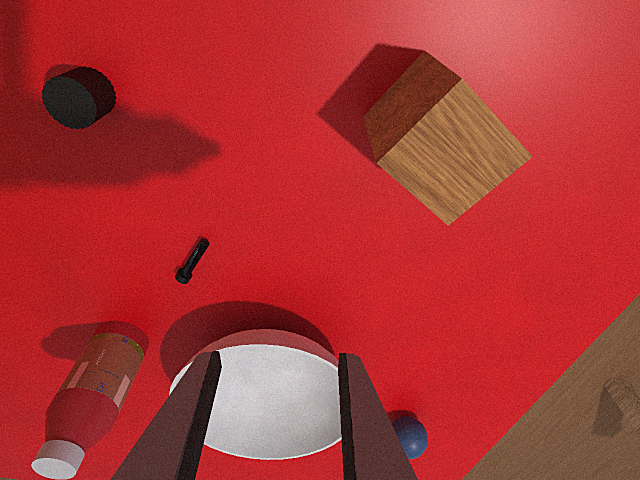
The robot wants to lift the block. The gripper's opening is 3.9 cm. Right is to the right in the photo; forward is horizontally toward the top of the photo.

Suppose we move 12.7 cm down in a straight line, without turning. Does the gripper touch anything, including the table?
No.
